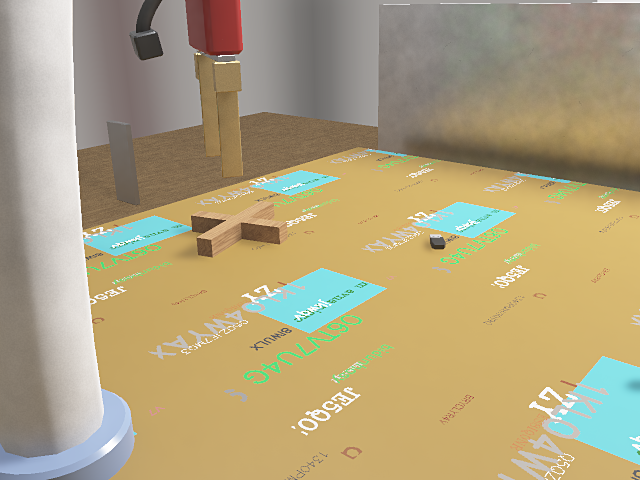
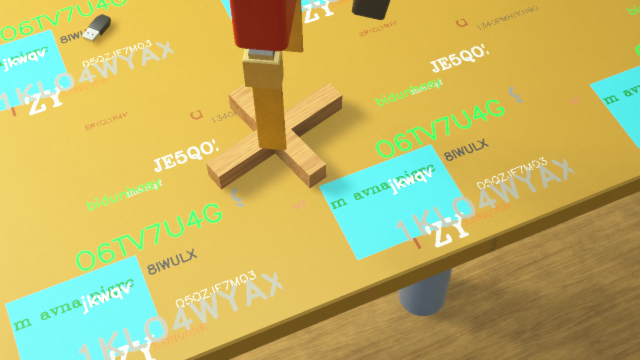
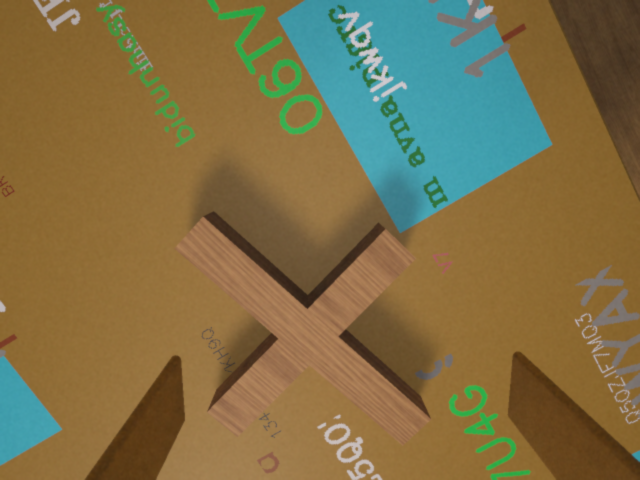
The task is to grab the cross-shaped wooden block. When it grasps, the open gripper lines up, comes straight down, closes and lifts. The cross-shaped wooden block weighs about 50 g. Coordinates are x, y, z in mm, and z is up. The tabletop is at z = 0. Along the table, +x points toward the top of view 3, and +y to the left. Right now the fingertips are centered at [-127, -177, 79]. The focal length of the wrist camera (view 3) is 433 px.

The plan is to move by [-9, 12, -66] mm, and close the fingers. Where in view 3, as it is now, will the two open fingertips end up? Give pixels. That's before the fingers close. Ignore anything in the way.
[200, 330] and [415, 327]

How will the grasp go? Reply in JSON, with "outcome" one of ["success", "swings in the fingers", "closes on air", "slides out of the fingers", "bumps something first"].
{"outcome": "success"}
